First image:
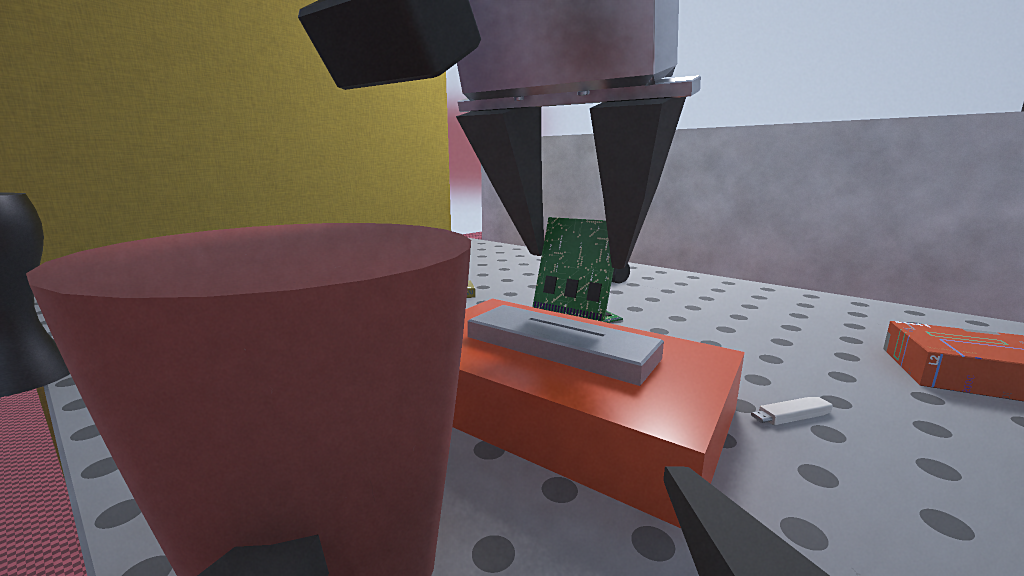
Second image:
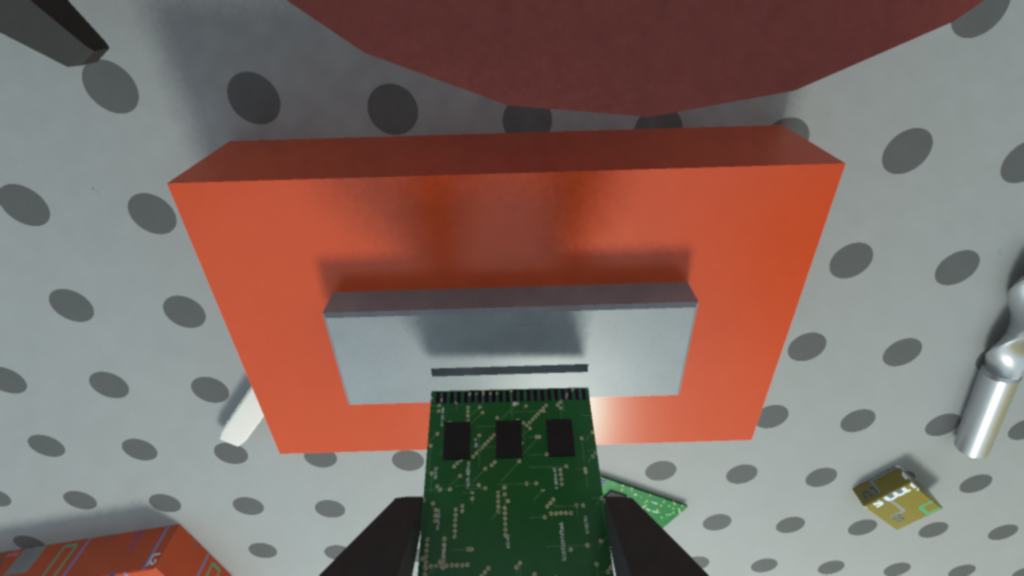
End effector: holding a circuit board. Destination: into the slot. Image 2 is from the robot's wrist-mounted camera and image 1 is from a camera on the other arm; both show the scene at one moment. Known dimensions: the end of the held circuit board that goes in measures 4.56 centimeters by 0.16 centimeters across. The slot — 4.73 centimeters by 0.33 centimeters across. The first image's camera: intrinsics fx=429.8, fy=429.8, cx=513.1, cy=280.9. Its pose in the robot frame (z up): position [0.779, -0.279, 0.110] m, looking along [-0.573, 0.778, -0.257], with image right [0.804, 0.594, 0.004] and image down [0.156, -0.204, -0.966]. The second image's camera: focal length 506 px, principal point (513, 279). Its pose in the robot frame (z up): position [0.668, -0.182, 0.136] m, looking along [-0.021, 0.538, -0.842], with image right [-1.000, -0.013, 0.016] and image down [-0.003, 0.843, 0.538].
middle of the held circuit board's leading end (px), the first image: (566, 314)
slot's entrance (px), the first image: (565, 326)
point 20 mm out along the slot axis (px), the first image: (566, 293)
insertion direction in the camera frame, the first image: [0.00, 0.97, 0.26]
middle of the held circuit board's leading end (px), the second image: (510, 390)
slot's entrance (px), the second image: (509, 370)
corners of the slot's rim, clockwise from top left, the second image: (430, 368), (588, 363), (587, 372), (432, 376)
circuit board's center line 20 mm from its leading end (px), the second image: (512, 458)
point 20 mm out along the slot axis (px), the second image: (510, 421)
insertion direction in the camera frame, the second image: [-0.02, -0.54, 0.84]
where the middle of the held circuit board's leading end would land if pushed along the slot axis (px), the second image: (509, 373)
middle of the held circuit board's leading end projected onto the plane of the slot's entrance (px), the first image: (566, 326)
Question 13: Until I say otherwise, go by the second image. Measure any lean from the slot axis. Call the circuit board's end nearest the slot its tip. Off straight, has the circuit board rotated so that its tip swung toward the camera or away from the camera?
Toward the camera
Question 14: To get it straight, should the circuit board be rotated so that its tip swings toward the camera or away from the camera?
Away from the camera
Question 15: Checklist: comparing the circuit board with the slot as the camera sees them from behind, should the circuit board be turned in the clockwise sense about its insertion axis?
No
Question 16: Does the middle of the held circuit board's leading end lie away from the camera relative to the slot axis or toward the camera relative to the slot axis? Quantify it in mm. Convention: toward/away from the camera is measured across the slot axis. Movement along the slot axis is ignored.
away, 1.2 mm
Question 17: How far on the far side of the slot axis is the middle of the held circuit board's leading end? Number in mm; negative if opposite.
1.2
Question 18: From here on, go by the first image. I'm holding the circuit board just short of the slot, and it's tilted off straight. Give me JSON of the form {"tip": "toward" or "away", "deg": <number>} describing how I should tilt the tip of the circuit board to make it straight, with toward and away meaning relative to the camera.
{"tip": "away", "deg": 17}
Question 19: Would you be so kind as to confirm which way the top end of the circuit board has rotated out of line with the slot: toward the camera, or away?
Away
